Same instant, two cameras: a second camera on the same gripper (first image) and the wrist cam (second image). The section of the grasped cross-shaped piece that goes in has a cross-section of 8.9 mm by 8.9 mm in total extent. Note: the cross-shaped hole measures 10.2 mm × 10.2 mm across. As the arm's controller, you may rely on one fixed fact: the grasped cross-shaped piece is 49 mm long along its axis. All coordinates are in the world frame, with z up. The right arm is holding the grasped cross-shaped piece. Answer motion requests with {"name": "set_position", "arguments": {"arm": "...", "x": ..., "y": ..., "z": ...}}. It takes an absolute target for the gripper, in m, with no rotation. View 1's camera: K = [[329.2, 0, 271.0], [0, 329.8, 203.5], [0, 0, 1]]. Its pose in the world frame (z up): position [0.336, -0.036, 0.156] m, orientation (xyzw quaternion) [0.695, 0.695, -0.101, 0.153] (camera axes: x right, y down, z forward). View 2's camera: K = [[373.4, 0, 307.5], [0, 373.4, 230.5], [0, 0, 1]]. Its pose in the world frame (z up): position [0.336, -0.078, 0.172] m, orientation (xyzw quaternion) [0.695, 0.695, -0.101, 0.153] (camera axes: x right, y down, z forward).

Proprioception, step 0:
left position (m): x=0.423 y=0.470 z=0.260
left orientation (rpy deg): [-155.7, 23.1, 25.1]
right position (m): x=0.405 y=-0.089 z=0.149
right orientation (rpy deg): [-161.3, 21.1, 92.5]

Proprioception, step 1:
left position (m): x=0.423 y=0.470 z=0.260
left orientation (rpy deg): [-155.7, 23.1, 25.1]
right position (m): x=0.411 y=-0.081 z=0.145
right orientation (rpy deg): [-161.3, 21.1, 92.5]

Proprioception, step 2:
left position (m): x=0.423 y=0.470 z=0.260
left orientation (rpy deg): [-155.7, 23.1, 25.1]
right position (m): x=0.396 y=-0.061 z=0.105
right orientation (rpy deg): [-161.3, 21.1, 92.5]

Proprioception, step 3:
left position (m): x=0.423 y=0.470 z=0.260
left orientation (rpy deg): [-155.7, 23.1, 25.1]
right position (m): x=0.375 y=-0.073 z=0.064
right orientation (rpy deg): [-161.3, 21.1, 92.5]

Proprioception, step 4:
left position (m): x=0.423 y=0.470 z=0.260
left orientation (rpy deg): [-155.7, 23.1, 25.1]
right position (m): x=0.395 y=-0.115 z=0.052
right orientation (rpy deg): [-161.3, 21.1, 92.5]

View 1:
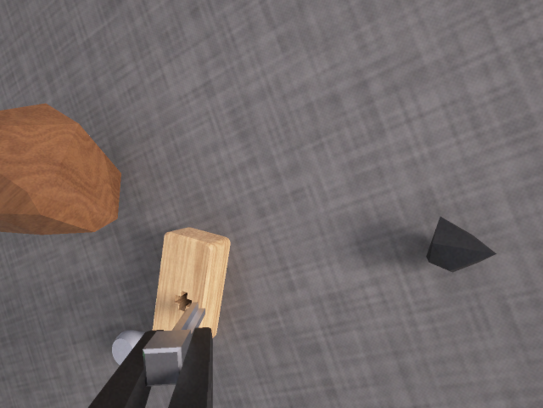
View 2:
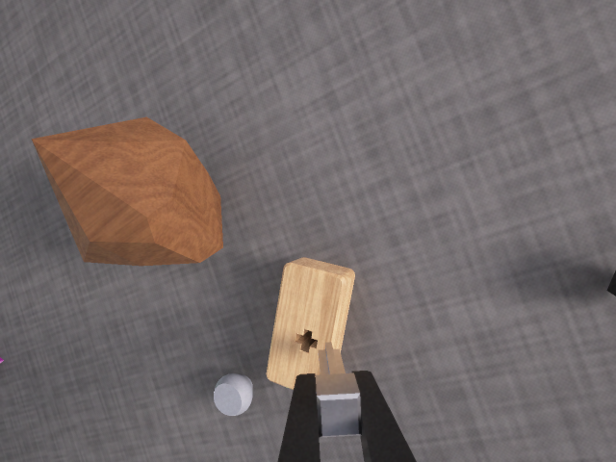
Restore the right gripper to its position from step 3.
{"name": "set_position", "arguments": {"arm": "right", "x": 0.375, "y": -0.073, "z": 0.064}}
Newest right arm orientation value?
[-161.3, 21.1, 92.5]
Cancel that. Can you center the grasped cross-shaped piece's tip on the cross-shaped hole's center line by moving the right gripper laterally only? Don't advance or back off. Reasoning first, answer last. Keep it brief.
Now at x=0.395 y=-0.115 z=0.052
Move by x=0.000 y=-0.013 z=0.000
x: 0.395 + 0.000 = 0.395
y: -0.115 - 0.013 = -0.128
z: 0.052 + 0.000 = 0.052
Final answer: {"name": "set_position", "arguments": {"arm": "right", "x": 0.395, "y": -0.128, "z": 0.052}}
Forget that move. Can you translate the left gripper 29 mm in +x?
{"name": "set_position", "arguments": {"arm": "left", "x": 0.452, "y": 0.470, "z": 0.260}}
